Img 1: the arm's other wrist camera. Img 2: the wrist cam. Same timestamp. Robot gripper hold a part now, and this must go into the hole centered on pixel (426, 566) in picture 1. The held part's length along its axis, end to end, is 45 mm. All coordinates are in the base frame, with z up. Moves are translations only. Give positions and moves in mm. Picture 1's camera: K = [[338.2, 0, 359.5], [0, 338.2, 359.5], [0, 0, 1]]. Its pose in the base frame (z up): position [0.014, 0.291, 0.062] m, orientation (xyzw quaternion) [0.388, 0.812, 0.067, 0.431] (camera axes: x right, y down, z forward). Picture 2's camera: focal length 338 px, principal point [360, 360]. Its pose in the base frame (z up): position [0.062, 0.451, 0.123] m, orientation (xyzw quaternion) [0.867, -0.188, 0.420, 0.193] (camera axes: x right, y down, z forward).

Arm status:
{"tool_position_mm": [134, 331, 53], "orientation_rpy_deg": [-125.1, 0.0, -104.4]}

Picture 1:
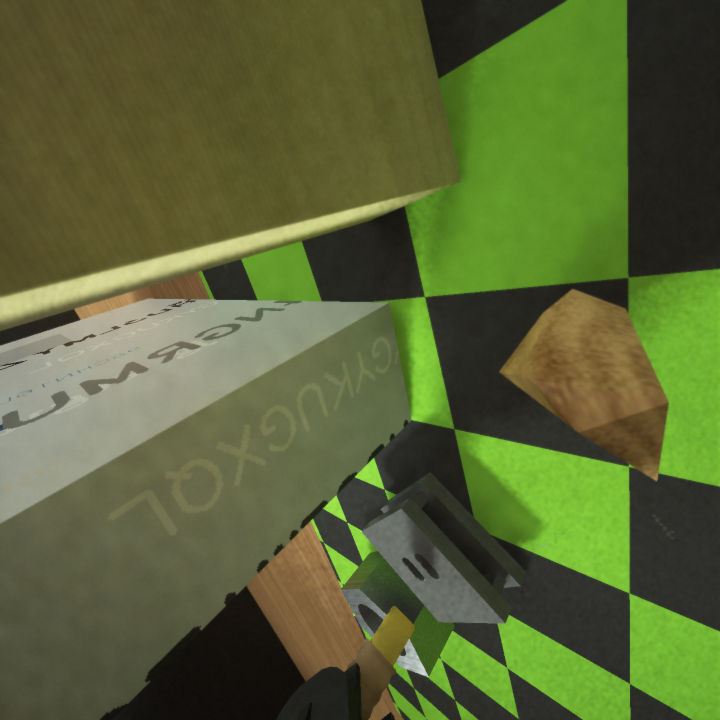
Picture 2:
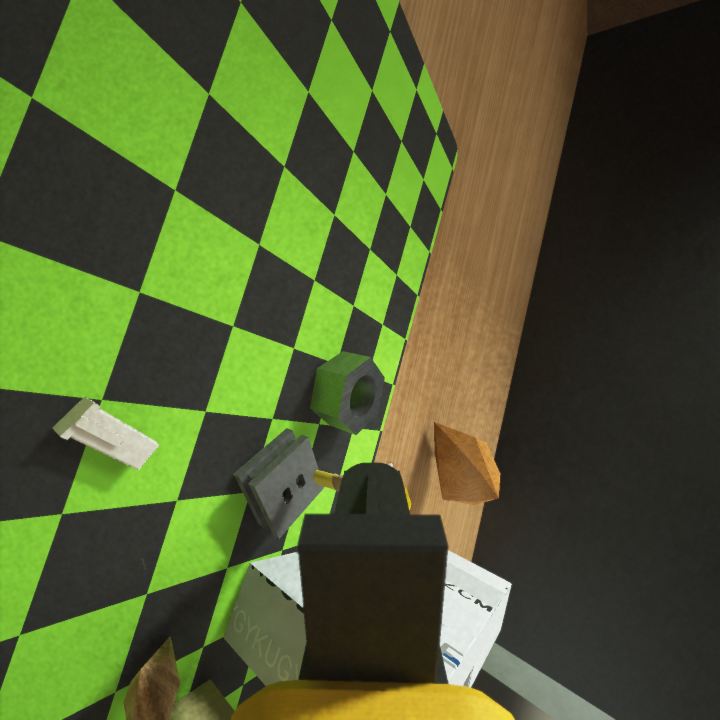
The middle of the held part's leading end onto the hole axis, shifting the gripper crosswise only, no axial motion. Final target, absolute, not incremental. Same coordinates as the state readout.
[122, 325, 53]

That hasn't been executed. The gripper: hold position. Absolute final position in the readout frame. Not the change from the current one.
[134, 331, 53]
